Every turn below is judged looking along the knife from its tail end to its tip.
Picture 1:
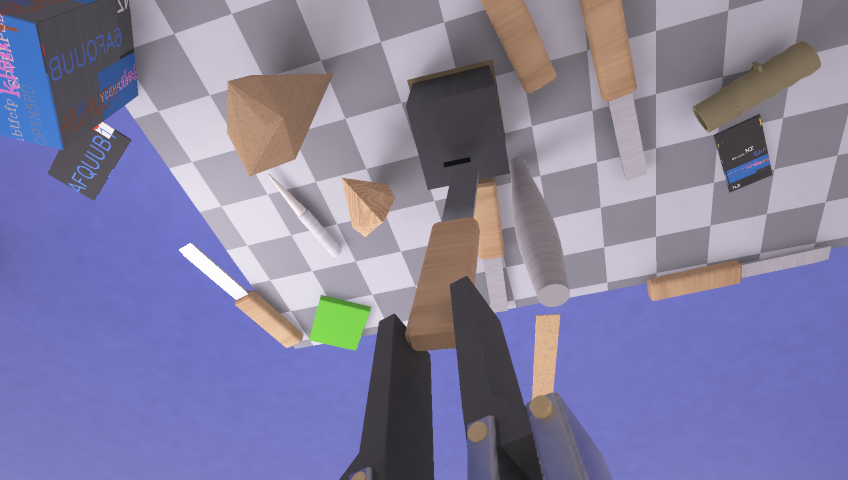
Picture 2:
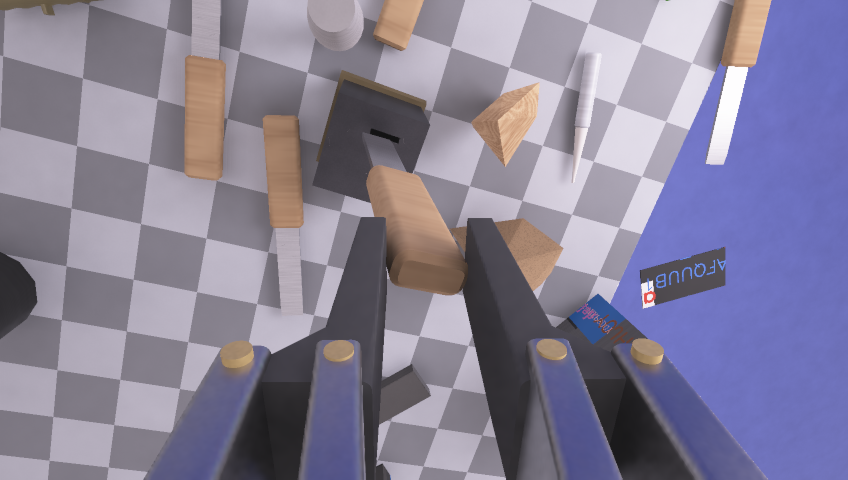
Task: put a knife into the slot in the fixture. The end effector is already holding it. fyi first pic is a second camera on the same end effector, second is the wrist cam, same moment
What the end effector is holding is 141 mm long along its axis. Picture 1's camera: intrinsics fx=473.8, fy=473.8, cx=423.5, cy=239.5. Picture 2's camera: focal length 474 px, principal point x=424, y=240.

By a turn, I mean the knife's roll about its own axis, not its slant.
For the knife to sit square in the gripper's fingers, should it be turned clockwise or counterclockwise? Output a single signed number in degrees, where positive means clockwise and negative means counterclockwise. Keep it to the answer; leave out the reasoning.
-18
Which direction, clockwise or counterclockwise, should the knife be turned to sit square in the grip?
counterclockwise
